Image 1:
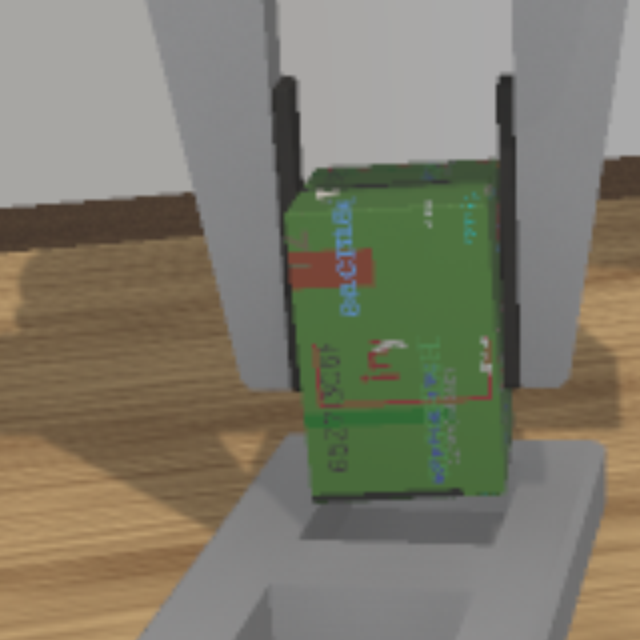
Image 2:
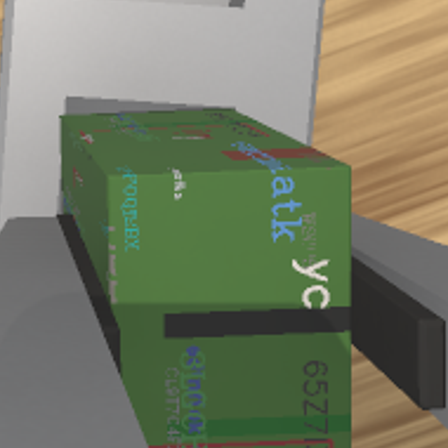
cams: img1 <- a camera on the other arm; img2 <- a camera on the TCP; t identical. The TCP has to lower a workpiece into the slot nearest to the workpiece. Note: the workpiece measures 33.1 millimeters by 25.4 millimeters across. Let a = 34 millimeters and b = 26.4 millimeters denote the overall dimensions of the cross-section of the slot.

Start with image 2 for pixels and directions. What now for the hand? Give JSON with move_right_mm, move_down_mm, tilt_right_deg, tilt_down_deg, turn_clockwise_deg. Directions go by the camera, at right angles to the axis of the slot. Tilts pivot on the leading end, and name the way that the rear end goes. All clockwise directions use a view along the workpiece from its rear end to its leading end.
{"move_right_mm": 0.2, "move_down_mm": -0.3, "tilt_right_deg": -2, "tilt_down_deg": -2, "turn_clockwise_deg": 6}
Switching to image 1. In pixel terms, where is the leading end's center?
[418, 461]
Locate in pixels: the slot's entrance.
[417, 498]
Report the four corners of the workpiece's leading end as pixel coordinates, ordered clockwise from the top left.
[339, 431], [513, 423], [505, 495], [312, 504]
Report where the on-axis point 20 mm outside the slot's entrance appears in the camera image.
[412, 359]
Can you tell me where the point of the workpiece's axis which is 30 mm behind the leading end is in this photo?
[401, 247]
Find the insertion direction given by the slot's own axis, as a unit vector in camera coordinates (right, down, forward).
[0.01, 0.92, 0.39]
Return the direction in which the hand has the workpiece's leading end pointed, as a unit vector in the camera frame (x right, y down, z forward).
[0.05, 0.93, 0.36]
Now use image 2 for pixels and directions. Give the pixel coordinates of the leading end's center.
[146, 219]
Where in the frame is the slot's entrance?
[141, 208]
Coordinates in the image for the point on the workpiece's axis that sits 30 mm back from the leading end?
[207, 294]
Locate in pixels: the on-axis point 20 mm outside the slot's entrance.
[169, 246]
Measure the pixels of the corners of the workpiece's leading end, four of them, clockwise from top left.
[59, 114], [229, 107], [232, 321], [66, 328]
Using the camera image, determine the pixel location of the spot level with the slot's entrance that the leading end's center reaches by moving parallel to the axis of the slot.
[140, 210]
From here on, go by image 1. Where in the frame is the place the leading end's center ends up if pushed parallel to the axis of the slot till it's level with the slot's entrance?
[419, 497]
